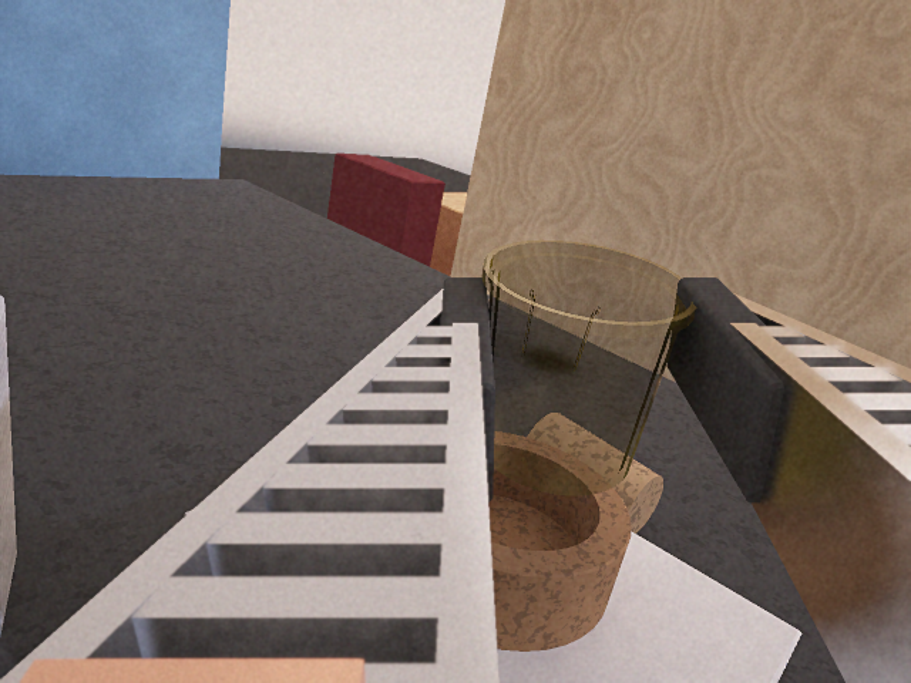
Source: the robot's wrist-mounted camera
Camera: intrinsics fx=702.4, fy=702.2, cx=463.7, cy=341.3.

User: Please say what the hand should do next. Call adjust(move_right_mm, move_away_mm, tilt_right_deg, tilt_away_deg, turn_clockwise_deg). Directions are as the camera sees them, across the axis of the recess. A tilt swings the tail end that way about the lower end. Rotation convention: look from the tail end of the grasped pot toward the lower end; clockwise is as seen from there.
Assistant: adjust(-4.9, 5.5, 3, 6, 0)

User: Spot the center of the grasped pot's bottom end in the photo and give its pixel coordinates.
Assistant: (553, 445)

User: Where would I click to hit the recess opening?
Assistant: (512, 491)

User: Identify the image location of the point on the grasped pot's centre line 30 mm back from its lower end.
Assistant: (587, 288)

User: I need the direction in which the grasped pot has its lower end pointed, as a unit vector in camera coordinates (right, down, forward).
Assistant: [-0.12, 0.88, 0.45]

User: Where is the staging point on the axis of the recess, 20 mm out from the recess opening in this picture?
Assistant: (536, 399)

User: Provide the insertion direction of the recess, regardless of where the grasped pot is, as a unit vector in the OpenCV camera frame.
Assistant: [-0.19, 0.91, 0.37]

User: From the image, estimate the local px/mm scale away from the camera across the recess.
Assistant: 2.8

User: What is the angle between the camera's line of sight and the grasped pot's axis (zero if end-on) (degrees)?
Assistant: 56 deg

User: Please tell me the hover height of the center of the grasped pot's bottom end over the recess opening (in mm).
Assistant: 15 mm

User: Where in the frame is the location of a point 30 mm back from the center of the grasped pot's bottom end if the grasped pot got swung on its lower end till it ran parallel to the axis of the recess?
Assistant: (598, 284)

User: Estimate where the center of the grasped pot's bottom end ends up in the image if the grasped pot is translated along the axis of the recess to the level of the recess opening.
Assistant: (533, 514)
